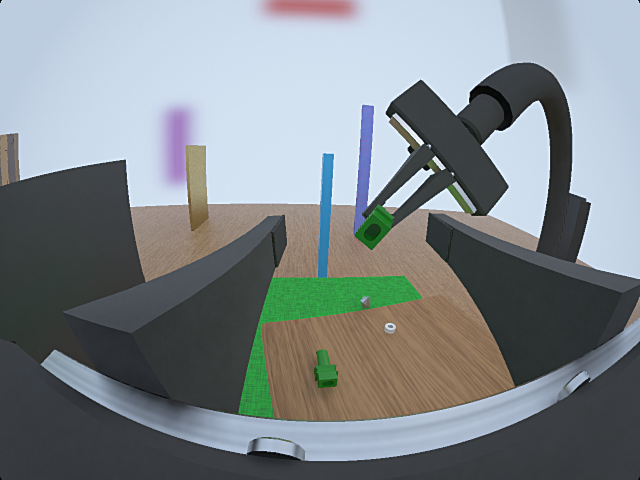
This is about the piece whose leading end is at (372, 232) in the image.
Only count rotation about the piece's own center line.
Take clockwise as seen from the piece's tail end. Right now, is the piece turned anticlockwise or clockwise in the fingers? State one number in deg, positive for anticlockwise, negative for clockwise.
-9.0
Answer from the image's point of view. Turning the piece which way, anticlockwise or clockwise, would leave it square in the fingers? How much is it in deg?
9.0° clockwise
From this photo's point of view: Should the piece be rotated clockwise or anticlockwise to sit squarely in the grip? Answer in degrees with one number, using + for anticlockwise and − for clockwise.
-9.0
